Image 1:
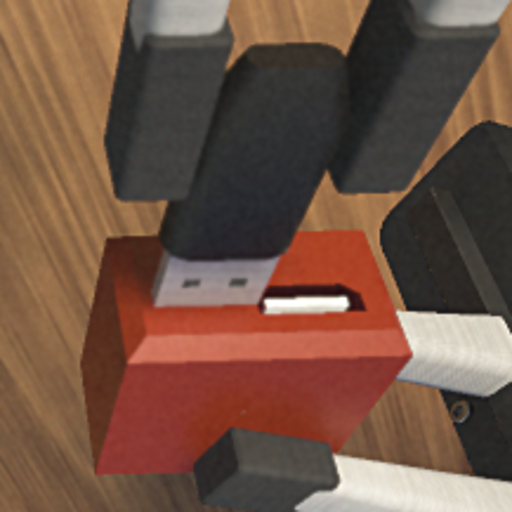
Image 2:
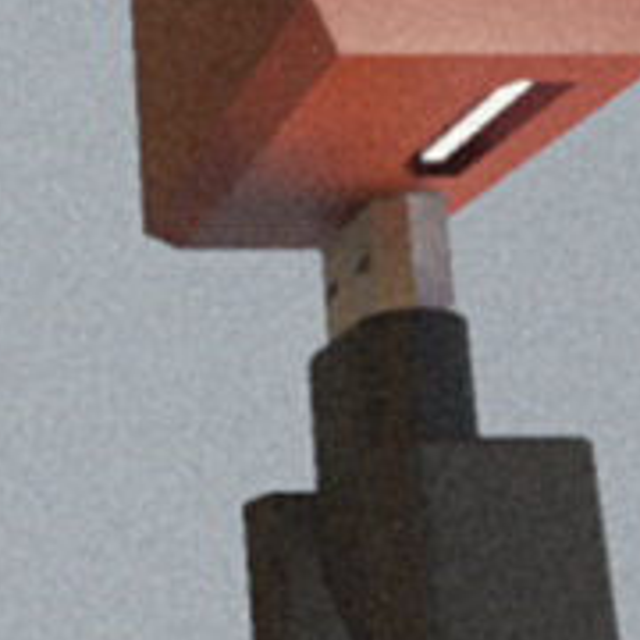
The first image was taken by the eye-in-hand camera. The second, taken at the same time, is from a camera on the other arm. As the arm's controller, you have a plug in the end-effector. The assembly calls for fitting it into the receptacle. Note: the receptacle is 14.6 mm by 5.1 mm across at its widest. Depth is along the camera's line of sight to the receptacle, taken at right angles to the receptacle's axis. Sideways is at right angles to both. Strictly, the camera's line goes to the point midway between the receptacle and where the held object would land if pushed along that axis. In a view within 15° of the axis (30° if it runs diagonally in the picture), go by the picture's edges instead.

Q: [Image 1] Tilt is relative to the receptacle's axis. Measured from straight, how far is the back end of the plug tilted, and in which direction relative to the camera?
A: 2°, away from the camera
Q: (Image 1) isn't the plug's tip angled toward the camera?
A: yes
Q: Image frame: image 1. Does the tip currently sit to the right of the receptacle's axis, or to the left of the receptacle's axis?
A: left
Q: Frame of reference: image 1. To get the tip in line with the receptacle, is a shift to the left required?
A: no
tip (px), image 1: [202, 294]
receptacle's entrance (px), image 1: [308, 298]
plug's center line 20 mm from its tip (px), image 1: [252, 165]
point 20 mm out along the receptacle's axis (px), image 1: [376, 173]
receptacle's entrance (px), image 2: [474, 133]
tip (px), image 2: [372, 226]
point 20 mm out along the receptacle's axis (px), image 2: [511, 434]
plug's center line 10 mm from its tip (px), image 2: [382, 350]
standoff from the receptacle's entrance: 0.9 mm
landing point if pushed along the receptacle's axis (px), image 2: [371, 216]
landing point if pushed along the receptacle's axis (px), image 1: [200, 299]
